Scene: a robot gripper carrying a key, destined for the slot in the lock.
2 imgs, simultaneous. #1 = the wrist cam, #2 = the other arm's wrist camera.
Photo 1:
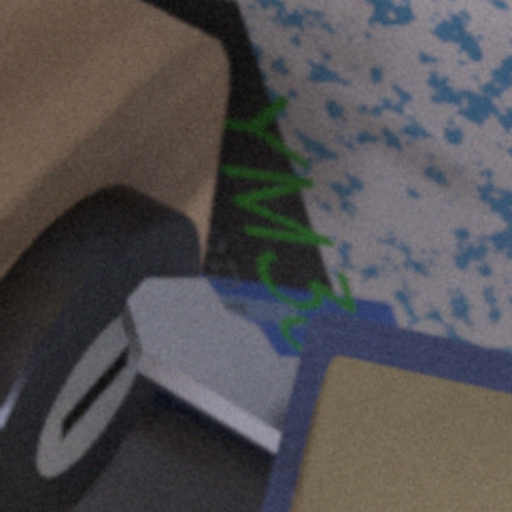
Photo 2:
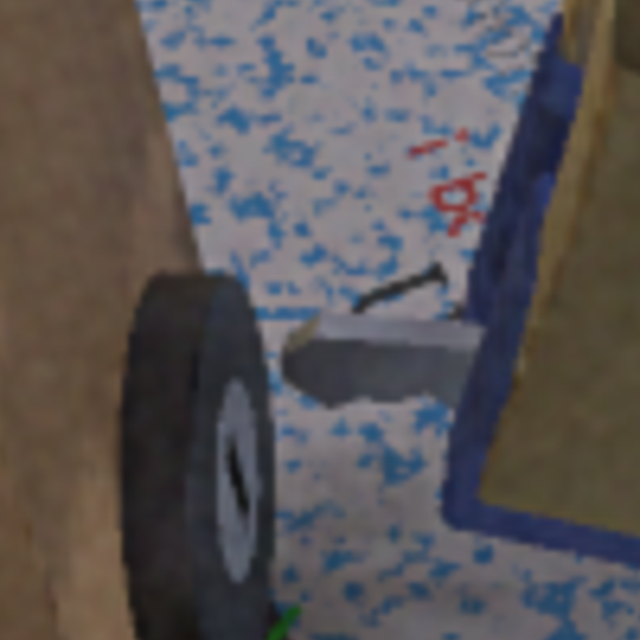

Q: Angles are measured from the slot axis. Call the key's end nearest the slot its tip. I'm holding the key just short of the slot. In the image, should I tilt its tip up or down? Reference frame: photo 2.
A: Down
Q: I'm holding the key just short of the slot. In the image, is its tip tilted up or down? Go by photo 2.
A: Up
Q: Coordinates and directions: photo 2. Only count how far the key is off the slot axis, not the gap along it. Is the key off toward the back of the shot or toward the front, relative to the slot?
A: Toward the back
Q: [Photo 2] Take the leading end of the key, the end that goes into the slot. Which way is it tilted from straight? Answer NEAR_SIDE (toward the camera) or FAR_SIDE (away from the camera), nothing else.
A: FAR_SIDE
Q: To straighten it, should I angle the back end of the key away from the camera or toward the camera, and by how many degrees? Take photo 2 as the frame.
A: Away from the camera, 5 degrees
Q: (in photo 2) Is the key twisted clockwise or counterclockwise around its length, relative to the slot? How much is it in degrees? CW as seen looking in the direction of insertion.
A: 1° clockwise
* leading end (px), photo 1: [133, 299]
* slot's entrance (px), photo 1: [95, 391]
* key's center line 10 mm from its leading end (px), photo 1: [262, 377]
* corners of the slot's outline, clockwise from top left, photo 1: [129, 341], [126, 364], [60, 442], [61, 419]
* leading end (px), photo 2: [285, 358]
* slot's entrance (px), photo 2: [237, 481]
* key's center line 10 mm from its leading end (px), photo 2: [423, 369]
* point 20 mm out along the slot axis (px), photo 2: [528, 481]
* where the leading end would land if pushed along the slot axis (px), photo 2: [258, 358]
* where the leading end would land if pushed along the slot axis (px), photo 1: [108, 286]
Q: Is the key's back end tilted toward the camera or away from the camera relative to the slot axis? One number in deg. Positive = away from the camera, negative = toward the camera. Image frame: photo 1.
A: 5
